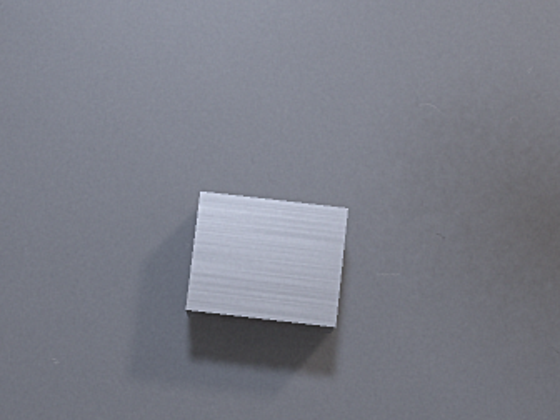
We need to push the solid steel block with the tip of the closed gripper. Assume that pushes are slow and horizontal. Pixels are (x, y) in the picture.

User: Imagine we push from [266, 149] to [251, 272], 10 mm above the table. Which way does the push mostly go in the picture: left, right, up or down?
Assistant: down

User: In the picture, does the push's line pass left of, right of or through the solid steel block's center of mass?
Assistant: Left of it

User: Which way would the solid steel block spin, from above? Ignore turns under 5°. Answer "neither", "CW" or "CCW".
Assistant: CCW
